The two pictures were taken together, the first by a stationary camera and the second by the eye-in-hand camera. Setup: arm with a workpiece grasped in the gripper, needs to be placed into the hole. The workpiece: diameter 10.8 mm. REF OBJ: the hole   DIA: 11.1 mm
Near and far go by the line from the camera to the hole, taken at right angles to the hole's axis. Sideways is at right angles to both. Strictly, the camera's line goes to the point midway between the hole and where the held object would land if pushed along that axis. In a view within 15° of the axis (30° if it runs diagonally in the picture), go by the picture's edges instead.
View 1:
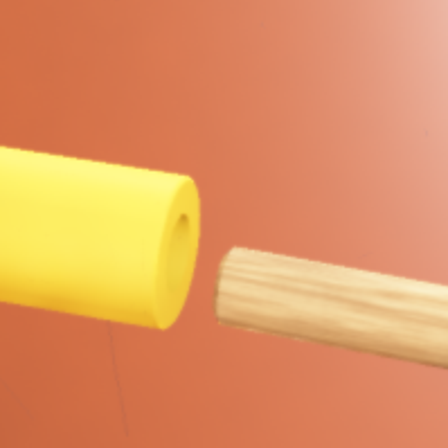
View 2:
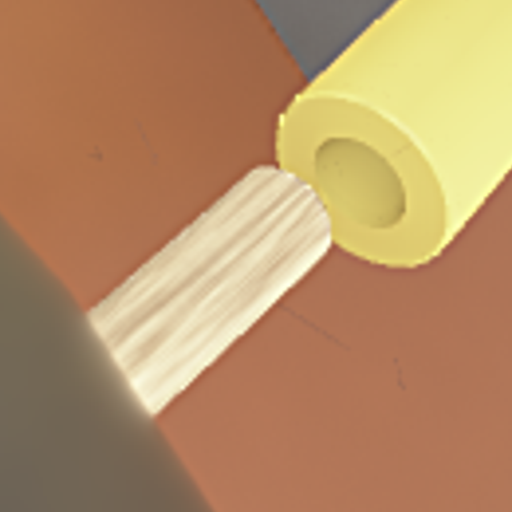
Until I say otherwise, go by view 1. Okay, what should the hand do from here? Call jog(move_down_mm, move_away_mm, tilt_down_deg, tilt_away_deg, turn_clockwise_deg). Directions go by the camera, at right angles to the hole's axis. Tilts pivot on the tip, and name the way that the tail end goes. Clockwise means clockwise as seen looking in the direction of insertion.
jog(-3.2, 0.3, -1, 0, 0)

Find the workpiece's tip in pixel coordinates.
[222, 284]

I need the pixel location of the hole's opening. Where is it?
[178, 253]

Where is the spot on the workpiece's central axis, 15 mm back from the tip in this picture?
[328, 305]

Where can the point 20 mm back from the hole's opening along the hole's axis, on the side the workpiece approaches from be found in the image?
[318, 276]

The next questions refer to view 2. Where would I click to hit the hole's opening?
[359, 183]

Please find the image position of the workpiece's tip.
[292, 208]

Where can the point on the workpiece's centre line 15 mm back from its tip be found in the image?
[193, 299]

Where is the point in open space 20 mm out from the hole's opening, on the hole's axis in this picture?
[237, 306]

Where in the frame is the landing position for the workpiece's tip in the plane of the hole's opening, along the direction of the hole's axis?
[333, 167]

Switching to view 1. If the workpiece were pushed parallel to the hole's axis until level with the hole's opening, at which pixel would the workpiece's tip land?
[173, 276]
